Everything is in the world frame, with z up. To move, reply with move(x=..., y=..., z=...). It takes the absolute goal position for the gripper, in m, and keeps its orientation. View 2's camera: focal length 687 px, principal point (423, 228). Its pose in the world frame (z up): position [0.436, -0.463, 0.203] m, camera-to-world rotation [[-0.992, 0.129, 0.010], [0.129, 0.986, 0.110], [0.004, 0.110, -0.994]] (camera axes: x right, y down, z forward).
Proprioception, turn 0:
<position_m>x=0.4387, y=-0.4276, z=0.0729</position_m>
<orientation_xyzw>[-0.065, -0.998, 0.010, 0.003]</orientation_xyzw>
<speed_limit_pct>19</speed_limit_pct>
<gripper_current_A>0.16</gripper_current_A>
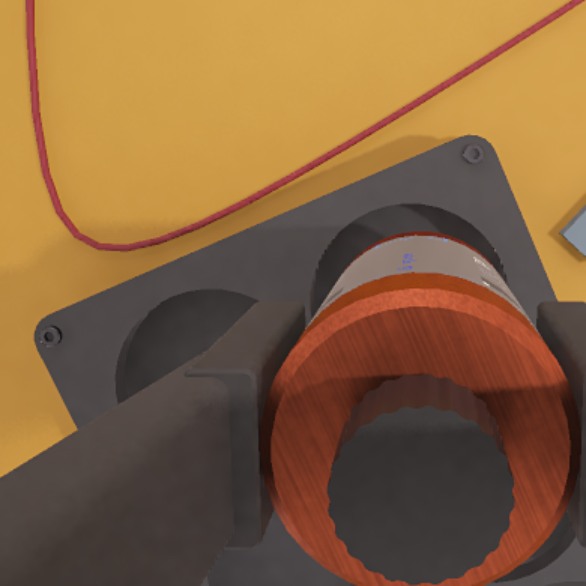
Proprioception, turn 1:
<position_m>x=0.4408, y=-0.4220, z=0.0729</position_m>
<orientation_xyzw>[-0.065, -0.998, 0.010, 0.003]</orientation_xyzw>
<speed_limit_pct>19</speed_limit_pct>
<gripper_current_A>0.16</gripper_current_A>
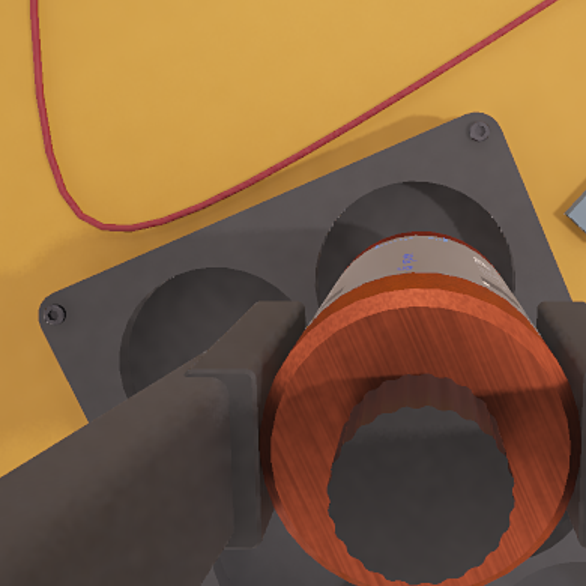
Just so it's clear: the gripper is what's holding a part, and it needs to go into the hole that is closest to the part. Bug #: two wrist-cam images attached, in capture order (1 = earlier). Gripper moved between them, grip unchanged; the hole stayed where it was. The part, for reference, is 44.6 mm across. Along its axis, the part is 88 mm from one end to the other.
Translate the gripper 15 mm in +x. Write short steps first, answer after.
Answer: Now at x=0.4408, y=-0.4220, z=0.0729
Move by x=0.0150, y=0.0000, z=0.0000
x: 0.4408 + 0.0150 = 0.4558
y: -0.4220 + 0.0000 = -0.4220
z: 0.0729 + 0.0000 = 0.0729
So: move(x=0.4558, y=-0.4220, z=0.0729)
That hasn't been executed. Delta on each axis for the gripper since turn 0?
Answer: x=0.0021, y=0.0056, z=0.0000
